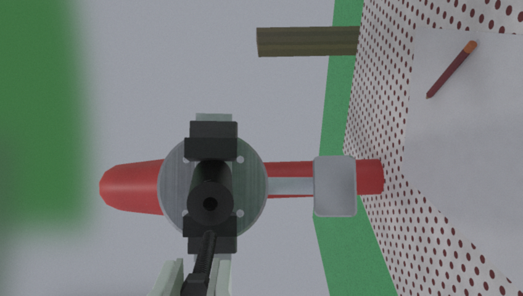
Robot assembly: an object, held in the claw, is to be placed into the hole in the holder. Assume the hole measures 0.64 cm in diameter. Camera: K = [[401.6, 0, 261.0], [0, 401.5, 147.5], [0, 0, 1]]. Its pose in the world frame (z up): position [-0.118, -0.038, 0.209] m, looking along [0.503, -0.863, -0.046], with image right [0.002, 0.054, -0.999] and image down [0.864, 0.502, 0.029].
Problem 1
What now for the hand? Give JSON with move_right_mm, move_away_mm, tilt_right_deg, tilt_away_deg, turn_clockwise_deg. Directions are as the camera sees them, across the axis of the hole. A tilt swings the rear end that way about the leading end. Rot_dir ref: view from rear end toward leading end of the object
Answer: {"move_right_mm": -0.9, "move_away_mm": -10.2, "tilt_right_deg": 4, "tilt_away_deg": 2, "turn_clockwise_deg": 0}

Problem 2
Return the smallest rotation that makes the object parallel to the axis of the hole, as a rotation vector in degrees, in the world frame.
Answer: [-4, -1, -2]

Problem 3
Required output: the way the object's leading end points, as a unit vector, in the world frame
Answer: [0.32, -0.95, -0.03]

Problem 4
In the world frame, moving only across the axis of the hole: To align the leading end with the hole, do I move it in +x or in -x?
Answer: -x

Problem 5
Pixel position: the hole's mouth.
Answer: (210, 204)

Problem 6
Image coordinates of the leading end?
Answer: (210, 236)

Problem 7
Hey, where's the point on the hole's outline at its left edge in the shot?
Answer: (202, 203)

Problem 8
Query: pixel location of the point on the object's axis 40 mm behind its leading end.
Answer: (197, 290)

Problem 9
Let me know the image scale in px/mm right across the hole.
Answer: 2.4

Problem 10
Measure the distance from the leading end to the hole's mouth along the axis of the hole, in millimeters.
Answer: 9.6 mm

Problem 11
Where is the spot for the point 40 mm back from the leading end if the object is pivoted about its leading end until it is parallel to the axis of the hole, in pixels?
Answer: (206, 295)

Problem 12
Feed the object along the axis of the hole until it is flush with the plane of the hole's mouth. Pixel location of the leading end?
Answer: (210, 226)

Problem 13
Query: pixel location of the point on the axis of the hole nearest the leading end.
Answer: (209, 213)

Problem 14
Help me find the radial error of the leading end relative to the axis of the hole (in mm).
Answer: 10.3 mm
